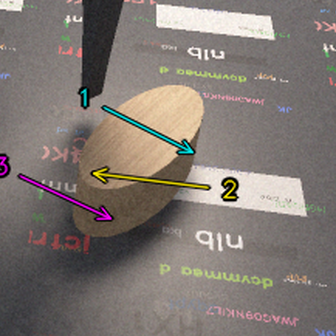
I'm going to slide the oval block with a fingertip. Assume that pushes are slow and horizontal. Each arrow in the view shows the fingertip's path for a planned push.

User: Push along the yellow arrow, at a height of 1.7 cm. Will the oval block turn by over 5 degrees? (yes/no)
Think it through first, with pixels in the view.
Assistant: The push goes from (208, 187) to (93, 173).
In the view, it goes mostly left.
The center of mass is at (139, 156).
The push's line passes below the center of mass.
Pushing left, below the center of mass, turns it clockwise.
Answer: yes
